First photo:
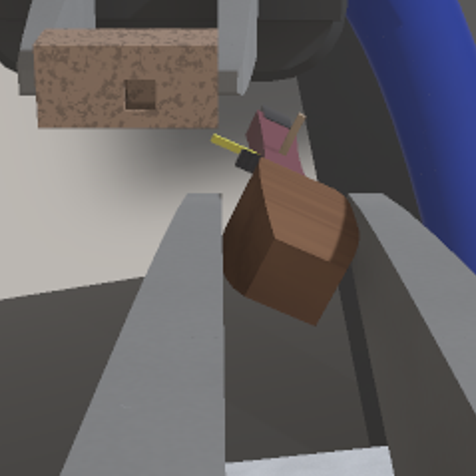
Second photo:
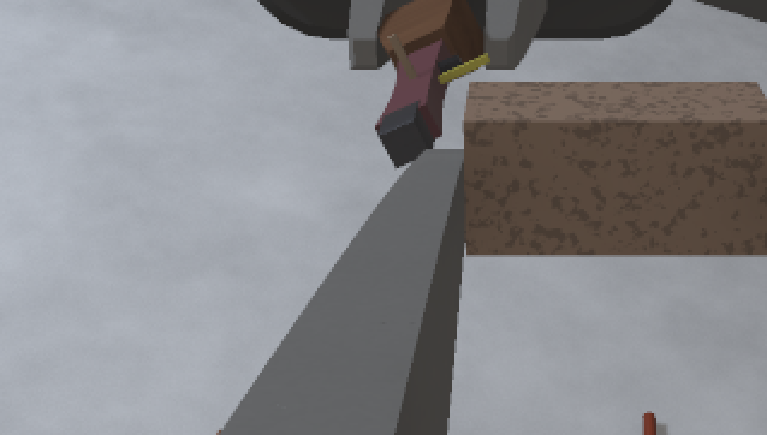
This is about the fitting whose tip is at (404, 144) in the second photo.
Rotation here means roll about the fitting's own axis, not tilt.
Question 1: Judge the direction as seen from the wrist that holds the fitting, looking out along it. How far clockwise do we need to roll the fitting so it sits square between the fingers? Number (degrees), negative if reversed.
-25
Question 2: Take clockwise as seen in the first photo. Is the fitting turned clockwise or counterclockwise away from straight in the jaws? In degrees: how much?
clockwise, 25°
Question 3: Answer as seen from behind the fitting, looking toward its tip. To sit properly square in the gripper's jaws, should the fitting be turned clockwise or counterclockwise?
counterclockwise
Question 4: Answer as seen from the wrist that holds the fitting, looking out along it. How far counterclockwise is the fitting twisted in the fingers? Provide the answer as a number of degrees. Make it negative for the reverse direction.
-25
